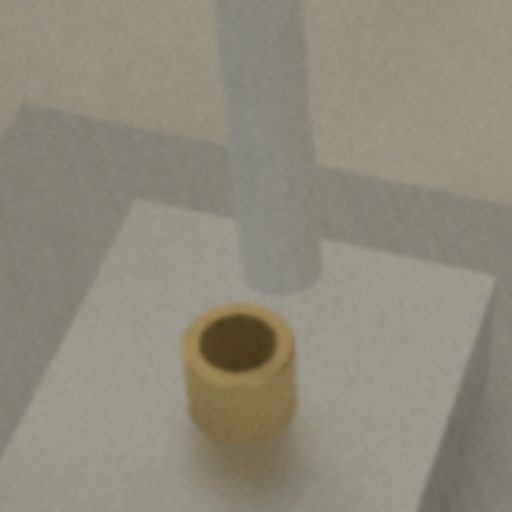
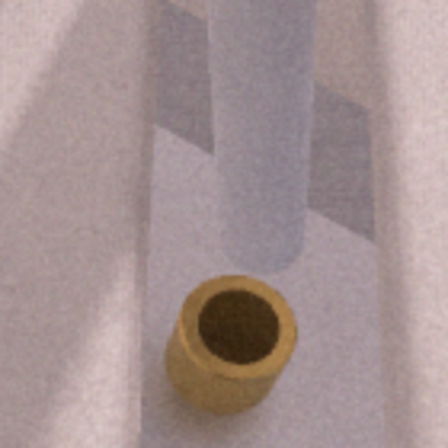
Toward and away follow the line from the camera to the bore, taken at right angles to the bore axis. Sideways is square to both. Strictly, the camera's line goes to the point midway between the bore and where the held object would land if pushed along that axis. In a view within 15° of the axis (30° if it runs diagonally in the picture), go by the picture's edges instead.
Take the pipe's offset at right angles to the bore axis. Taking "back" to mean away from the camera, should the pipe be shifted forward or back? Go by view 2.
forward
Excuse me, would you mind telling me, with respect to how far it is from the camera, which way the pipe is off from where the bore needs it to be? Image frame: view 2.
Too far from the camera
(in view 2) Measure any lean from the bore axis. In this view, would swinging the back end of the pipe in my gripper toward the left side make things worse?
Yes
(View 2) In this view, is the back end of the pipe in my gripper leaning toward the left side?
Yes
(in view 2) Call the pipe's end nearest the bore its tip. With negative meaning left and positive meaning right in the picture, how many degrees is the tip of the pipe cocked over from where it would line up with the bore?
10.8°
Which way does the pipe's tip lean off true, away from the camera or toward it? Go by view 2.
Away
